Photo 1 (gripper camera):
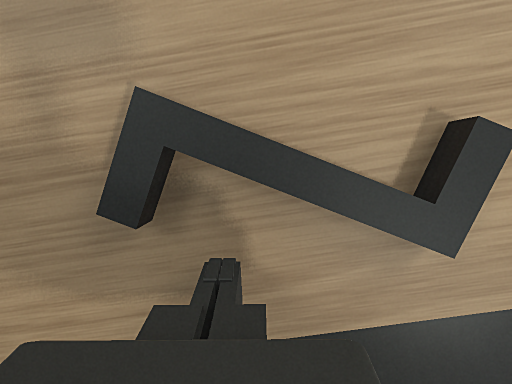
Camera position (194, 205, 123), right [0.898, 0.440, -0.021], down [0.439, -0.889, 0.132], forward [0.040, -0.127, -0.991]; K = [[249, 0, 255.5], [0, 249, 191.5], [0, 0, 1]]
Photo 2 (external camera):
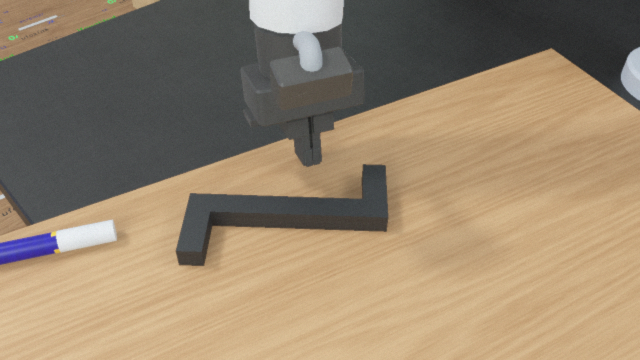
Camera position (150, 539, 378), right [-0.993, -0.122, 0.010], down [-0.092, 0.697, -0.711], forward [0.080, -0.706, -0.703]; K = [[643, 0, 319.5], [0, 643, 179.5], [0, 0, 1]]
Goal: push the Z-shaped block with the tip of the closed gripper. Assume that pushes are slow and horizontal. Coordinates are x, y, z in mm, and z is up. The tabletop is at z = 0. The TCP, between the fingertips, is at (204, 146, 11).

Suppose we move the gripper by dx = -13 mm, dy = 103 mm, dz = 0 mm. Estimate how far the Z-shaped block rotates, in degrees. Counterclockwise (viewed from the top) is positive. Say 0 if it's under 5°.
-40
